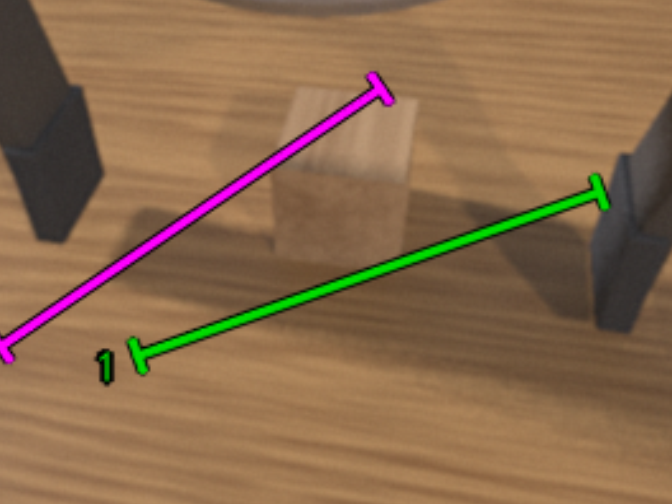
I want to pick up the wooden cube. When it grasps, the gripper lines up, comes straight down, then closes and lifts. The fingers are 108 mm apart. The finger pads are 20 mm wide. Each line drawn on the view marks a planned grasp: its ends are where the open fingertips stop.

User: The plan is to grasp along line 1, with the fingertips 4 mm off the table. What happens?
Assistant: It slips out as the fingers close.
